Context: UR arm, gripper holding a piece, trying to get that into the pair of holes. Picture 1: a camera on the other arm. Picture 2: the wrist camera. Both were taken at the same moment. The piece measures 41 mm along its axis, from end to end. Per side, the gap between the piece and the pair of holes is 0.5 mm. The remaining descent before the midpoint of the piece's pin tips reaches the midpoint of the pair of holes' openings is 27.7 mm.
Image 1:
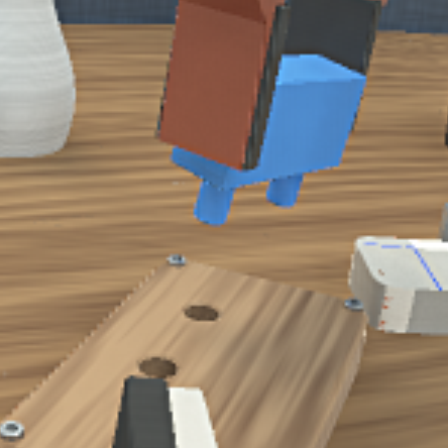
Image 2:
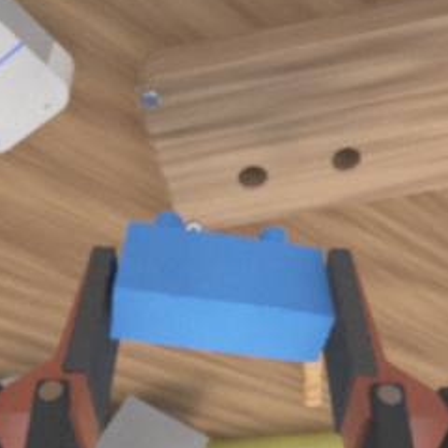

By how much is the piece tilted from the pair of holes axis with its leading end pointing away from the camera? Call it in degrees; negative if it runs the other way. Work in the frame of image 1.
1
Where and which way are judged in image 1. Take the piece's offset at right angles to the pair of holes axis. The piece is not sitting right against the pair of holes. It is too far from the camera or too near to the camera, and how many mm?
Too far from the camera, by 25 mm.
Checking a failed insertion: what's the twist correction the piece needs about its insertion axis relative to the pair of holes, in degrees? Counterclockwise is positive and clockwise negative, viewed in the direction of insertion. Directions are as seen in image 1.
22°
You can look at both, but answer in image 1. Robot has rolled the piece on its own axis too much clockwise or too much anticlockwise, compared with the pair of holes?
clockwise
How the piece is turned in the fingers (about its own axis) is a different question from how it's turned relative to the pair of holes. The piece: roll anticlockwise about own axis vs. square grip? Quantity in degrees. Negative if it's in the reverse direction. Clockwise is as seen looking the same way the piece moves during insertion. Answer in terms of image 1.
-10
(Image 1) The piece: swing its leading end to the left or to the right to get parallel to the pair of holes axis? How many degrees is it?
Right, 10 degrees
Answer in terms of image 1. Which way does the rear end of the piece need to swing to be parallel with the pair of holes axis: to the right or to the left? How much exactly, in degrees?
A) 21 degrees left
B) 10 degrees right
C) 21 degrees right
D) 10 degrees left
D
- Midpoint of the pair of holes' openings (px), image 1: (181, 337)
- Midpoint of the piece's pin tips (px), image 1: (246, 209)
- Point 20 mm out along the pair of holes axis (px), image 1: (188, 268)
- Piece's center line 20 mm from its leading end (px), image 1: (266, 142)
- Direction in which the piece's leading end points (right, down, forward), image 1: [-0.18, 0.85, 0.49]
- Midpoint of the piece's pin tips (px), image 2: (221, 229)
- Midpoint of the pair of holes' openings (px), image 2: (299, 169)
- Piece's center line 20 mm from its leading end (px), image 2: (221, 272)
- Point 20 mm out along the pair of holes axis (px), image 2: (308, 209)
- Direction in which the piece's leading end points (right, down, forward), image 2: [0.00, -0.61, 0.79]
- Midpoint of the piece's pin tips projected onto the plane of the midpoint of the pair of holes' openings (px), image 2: (216, 171)
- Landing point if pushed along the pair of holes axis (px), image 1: (234, 299)
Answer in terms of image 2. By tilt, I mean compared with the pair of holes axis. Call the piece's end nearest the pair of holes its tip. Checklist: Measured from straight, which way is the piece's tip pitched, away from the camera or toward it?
The tip is pitched 9° away from the camera.
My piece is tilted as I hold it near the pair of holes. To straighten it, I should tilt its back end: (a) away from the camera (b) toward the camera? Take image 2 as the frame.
a
